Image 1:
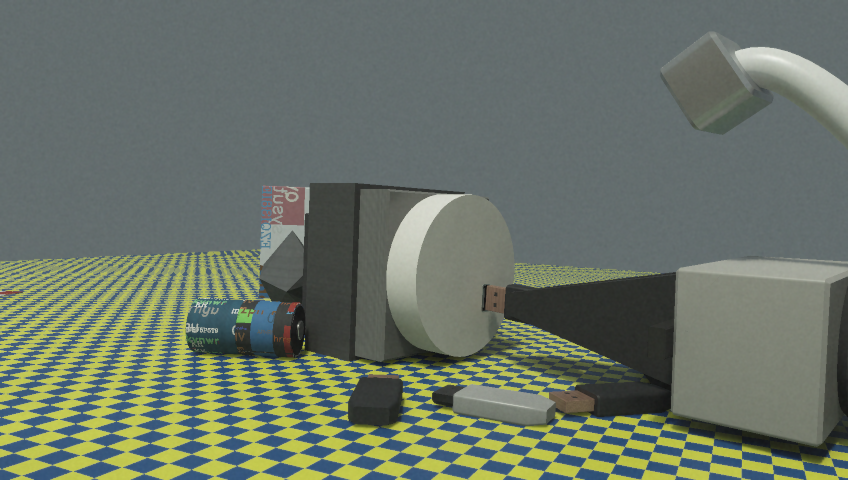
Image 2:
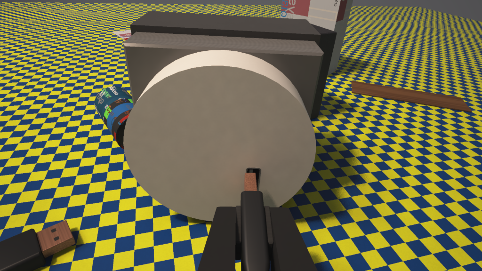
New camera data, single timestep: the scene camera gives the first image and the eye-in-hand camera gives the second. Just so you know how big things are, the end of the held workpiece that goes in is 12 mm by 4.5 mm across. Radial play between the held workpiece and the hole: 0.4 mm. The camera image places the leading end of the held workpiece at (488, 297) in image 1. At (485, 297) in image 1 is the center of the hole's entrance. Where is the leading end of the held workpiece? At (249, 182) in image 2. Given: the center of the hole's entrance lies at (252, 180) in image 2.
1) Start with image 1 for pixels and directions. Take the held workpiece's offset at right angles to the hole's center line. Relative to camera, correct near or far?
Far
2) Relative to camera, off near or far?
Near
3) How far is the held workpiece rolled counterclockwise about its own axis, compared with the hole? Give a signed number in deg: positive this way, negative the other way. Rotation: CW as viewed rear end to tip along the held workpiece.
2
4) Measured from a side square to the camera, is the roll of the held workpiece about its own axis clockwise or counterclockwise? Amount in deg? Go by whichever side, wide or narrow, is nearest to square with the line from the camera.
12 deg counterclockwise
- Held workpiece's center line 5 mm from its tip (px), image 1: (496, 299)
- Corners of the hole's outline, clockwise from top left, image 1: (483, 285), (489, 284), (488, 310), (482, 311)
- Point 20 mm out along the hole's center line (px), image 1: (520, 302)
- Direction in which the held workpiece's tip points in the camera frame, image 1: [-0.76, -0.10, 0.64]
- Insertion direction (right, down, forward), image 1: [-0.75, -0.05, 0.66]
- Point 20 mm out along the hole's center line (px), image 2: (254, 216)
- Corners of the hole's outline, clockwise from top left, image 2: (247, 168), (259, 169), (257, 191), (245, 190)
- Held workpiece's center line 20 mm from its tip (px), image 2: (251, 221)
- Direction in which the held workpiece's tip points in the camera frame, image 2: [-0.02, -0.58, 0.81]
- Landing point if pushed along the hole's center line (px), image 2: (249, 178)
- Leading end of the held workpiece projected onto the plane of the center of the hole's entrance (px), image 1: (484, 296)
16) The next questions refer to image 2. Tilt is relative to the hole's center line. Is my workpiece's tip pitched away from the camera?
No.
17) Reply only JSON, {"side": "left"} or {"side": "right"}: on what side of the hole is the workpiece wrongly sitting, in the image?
{"side": "left"}
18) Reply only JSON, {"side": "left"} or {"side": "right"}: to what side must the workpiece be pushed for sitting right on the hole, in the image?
{"side": "right"}
